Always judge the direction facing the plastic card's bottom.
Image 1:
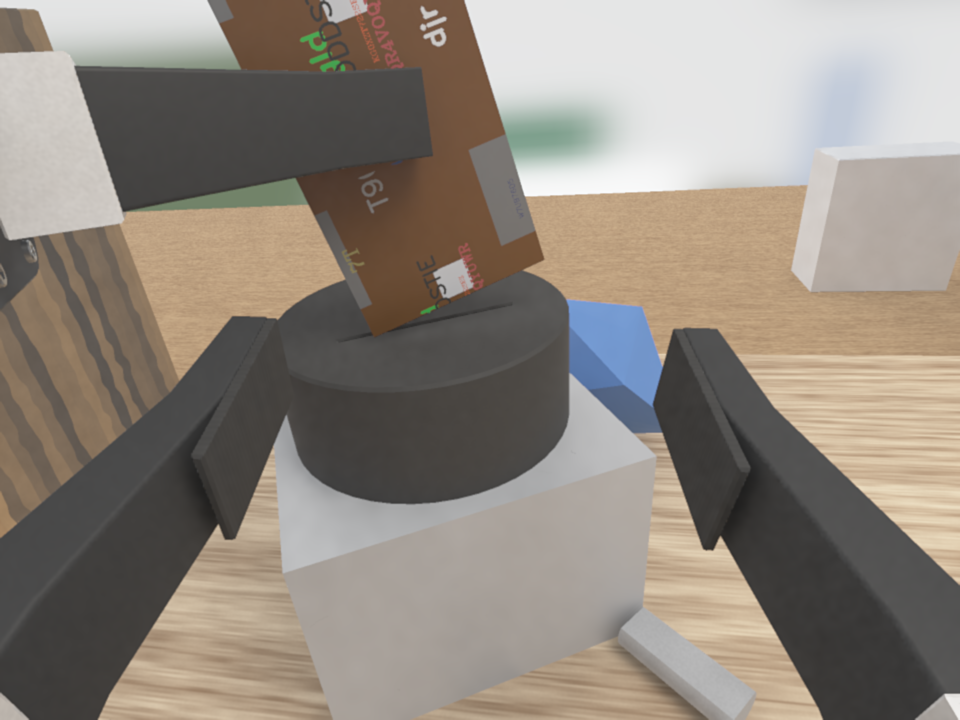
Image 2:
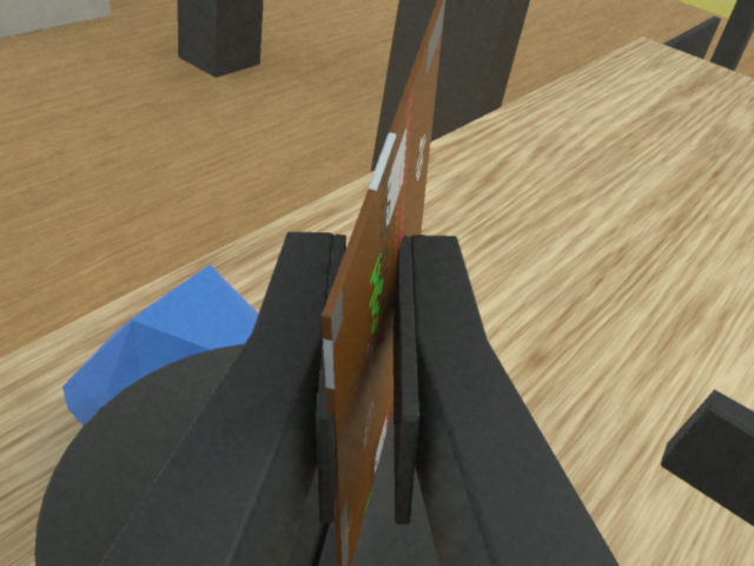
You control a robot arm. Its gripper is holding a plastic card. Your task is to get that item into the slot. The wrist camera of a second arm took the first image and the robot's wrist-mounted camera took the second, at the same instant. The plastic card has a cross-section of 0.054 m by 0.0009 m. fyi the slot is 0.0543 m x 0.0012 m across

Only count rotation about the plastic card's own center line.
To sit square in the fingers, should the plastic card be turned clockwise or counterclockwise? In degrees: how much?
clockwise, 13.3 deg

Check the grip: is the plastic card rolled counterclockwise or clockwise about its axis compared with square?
counterclockwise
